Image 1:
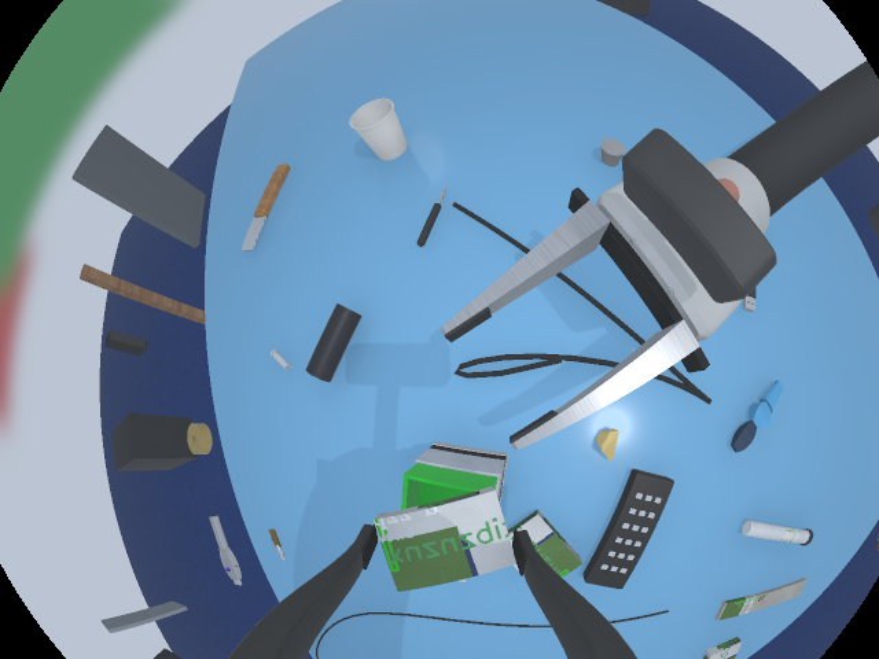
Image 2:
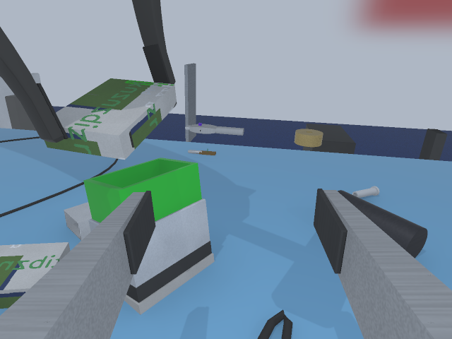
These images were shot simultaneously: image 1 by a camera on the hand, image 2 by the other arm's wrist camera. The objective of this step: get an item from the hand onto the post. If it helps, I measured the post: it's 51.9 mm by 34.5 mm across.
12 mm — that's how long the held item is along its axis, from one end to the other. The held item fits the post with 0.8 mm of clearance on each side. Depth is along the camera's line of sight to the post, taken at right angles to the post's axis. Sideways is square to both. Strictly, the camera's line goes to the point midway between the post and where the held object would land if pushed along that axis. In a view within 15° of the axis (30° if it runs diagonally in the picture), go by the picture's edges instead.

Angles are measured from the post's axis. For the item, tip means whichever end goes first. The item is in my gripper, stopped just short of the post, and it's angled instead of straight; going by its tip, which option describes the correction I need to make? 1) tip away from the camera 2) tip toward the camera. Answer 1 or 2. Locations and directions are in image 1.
2
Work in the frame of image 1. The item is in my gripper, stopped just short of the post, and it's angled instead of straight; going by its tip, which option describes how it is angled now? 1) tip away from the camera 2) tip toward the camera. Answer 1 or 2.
1
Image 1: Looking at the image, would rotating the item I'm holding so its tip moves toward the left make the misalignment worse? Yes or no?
Yes
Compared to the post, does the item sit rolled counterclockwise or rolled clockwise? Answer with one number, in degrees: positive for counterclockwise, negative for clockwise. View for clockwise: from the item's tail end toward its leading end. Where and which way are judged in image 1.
+24
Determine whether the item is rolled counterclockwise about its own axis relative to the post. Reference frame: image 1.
yes
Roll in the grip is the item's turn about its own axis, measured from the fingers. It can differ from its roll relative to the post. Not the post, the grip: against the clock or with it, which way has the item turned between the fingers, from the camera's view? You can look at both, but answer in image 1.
against
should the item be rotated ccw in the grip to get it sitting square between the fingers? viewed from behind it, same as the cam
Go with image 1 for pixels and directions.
no
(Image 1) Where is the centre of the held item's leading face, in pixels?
[445, 537]
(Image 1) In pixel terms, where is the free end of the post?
[443, 509]
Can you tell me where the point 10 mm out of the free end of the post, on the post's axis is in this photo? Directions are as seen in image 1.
[438, 517]
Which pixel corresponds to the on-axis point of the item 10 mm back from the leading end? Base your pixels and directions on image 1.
[445, 544]
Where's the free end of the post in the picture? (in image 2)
[143, 171]
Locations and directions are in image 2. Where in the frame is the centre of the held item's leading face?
[119, 124]
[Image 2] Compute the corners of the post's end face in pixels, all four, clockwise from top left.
[83, 180], [160, 157], [197, 162], [118, 190]
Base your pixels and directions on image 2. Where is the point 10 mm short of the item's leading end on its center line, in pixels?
[115, 105]
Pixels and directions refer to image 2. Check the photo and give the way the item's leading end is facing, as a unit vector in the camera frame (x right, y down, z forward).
[0.01, 0.80, 0.60]
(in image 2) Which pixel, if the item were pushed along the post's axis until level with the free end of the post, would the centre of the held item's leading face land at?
[128, 175]
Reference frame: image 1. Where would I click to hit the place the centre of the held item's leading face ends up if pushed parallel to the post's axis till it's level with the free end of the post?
[459, 513]
